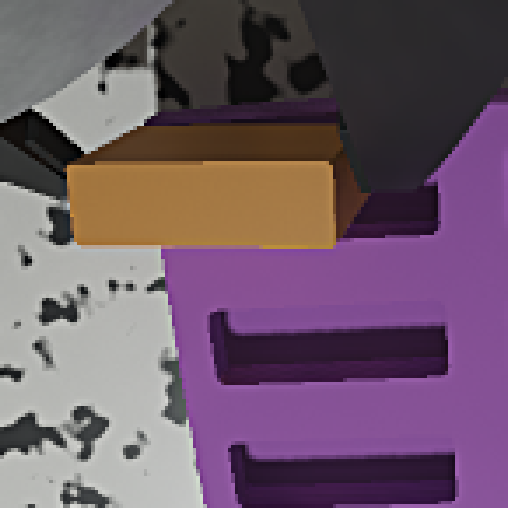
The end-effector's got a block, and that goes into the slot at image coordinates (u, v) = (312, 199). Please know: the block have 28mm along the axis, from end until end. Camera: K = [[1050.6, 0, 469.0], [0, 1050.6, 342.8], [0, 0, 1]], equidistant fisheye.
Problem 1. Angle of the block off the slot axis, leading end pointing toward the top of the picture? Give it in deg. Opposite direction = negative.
0
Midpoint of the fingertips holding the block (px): (230, 181)
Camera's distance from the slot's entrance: 19.0 cm

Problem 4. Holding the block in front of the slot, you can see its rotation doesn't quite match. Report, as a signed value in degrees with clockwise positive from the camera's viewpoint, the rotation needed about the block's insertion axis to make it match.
-3 degrees

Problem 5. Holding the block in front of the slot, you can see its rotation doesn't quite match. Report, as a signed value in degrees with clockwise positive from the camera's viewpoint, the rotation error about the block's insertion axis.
+3 degrees
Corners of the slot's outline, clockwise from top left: (186, 166), (436, 150), (441, 234), (197, 248)

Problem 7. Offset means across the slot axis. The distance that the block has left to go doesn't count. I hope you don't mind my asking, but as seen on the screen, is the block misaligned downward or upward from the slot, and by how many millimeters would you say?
Upward, 7.7 mm

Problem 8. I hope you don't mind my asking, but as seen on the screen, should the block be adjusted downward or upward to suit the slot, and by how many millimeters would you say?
Downward, 7.7 mm
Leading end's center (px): (248, 161)
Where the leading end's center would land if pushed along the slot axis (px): (250, 159)
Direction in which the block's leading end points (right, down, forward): [0.08, -0.39, 0.92]
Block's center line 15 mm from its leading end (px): (222, 182)
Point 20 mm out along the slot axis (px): (295, 232)
